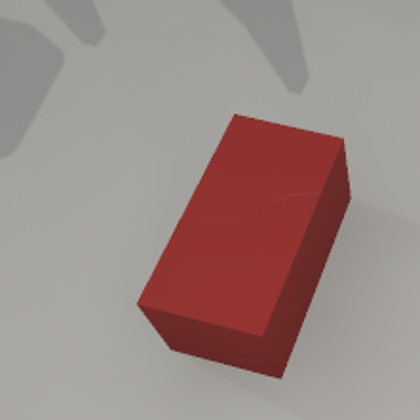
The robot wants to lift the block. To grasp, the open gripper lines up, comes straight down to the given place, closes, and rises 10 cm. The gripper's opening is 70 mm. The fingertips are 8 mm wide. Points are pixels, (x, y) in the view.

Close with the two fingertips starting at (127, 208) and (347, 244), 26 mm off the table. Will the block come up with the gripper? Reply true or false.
true
